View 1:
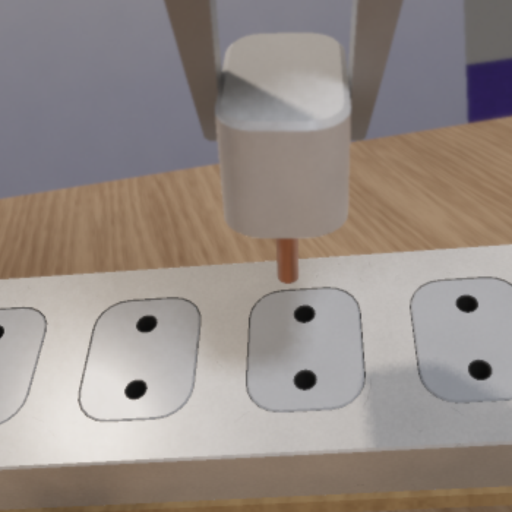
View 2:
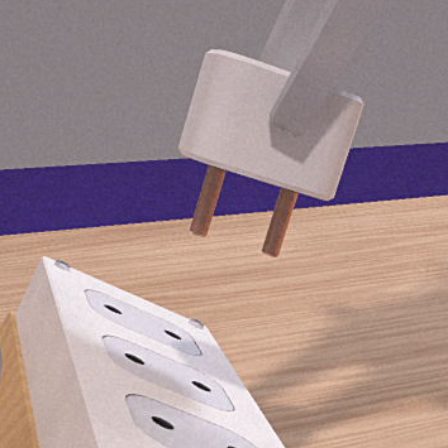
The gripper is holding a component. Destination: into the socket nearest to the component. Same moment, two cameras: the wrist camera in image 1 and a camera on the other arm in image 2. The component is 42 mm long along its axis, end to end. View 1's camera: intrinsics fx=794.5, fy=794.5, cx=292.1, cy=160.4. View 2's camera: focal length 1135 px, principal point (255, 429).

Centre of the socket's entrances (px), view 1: (304, 345)
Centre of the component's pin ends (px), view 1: (289, 248)
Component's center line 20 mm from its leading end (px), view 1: (286, 170)
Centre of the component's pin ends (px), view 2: (233, 245)
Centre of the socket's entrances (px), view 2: (168, 372)
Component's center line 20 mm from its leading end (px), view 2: (258, 165)
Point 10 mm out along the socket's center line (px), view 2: (186, 338)
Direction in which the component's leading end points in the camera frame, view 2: [-0.30, 0.92, 0.24]
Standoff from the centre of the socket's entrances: 36.1 mm
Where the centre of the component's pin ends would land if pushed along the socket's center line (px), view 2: (168, 372)
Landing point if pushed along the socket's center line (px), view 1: (305, 345)
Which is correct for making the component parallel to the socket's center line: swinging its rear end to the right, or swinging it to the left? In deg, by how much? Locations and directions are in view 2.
10° right
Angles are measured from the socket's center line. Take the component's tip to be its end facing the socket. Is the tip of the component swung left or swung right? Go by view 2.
It's swung right.
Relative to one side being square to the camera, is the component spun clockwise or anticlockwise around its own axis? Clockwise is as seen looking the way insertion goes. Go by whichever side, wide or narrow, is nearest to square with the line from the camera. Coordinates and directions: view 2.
Anticlockwise
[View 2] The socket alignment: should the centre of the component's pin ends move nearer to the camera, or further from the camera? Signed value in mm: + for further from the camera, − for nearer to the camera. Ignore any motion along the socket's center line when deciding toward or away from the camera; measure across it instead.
-0.1
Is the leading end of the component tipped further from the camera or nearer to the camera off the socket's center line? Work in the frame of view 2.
Nearer
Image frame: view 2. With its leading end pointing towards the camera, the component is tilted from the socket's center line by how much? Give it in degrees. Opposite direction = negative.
+2
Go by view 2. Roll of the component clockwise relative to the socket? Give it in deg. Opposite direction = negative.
0
